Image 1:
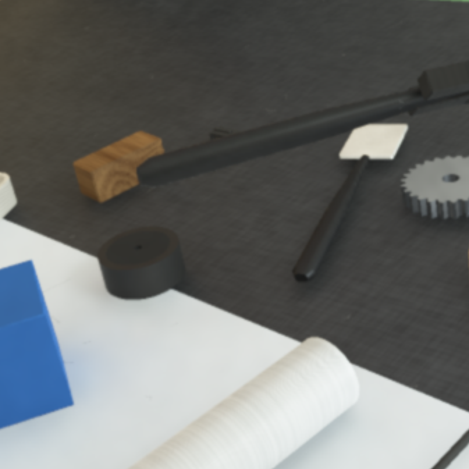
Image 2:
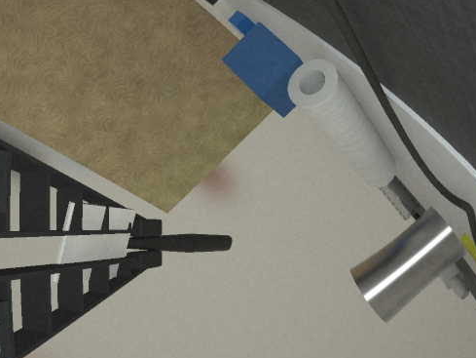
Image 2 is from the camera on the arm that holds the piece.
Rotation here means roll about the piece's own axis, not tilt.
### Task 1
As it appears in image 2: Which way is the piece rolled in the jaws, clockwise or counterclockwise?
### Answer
clockwise
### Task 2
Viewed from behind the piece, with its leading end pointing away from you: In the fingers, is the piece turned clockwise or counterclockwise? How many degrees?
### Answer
clockwise, 16.3 deg
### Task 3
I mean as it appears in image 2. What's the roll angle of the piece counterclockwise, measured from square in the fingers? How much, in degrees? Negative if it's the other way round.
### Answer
-16.3
